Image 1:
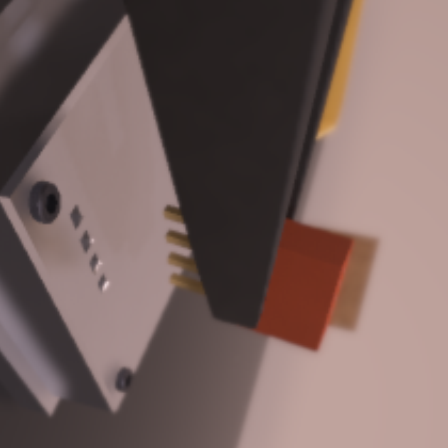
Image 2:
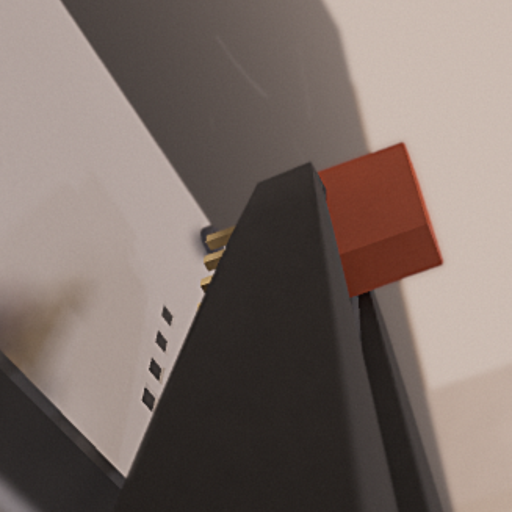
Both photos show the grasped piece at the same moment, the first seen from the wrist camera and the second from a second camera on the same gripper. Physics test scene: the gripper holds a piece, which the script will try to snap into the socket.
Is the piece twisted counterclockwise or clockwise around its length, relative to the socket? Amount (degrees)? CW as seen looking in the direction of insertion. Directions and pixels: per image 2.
3 deg clockwise
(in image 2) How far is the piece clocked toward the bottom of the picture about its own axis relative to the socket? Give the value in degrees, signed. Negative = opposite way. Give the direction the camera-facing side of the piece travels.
-3
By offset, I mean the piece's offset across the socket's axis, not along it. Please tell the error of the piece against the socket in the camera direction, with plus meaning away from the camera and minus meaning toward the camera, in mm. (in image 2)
-2 mm
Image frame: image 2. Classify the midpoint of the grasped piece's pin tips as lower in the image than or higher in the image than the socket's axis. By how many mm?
8 mm higher
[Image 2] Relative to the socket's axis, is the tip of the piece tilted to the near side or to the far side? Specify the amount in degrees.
6 deg to the near side
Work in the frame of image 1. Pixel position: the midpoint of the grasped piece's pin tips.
(168, 246)
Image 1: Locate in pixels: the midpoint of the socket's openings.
(91, 251)
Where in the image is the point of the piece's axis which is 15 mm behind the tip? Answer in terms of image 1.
(251, 274)
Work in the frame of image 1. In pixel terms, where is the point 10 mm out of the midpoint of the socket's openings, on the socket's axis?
(148, 264)
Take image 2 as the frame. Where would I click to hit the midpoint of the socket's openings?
(160, 354)
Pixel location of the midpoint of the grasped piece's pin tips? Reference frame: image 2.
(204, 275)
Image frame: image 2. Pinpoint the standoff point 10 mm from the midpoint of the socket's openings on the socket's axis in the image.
(228, 330)
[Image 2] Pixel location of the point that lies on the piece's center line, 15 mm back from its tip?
(314, 236)
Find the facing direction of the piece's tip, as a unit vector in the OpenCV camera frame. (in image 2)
[-0.94, 0.33, 0.09]
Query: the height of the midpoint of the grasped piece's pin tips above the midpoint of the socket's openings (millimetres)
10
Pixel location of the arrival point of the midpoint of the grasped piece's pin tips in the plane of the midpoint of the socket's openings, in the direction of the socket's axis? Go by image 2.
(135, 301)
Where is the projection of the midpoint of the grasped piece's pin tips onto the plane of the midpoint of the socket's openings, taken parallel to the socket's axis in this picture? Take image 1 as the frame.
(113, 234)
